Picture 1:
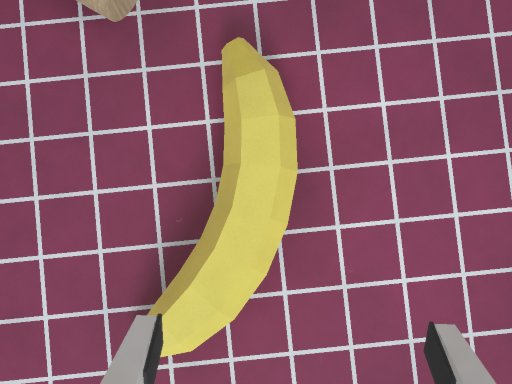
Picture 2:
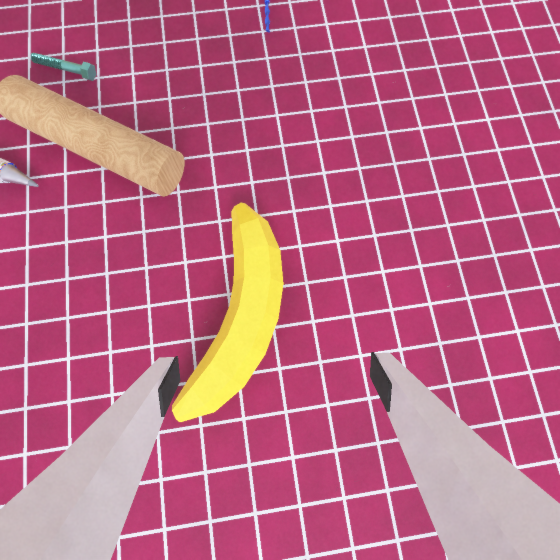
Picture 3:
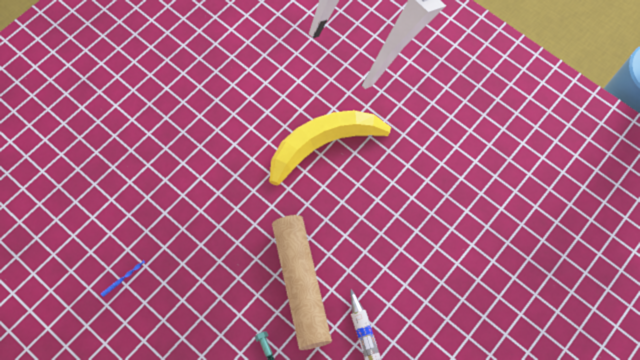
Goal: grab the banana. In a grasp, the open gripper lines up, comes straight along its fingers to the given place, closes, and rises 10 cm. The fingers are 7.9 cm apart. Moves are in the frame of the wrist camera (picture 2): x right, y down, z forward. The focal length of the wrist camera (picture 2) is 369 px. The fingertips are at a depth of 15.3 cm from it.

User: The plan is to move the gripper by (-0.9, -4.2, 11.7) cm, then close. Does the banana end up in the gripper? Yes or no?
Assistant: Yes
